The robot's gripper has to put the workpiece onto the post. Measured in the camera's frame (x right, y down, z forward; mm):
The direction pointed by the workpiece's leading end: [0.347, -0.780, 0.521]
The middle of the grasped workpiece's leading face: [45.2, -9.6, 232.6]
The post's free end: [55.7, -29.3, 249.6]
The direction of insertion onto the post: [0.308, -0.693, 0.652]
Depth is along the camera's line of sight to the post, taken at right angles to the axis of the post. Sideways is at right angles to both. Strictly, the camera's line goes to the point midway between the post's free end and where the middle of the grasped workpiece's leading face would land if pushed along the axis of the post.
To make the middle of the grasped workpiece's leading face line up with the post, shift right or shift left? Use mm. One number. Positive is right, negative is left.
1.9
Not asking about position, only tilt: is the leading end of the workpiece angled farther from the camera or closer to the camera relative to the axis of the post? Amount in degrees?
9 degrees closer
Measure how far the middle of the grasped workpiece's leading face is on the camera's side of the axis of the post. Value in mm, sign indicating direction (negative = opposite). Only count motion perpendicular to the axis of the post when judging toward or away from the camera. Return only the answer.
-1.2
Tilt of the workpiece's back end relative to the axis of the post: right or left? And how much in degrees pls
2 degrees left
